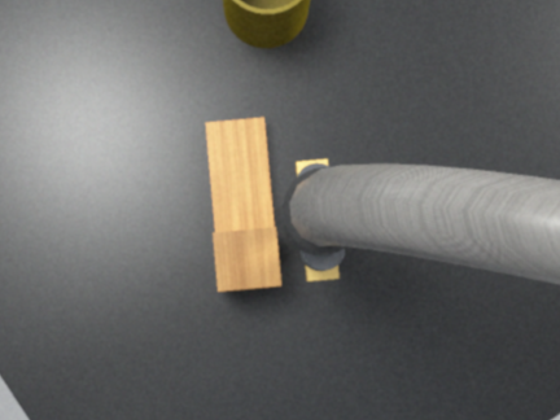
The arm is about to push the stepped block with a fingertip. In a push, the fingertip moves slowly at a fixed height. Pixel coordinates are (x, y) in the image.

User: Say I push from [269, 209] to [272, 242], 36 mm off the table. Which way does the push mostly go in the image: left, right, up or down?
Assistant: down

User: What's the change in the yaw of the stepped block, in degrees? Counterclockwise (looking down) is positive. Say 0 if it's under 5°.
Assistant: -18
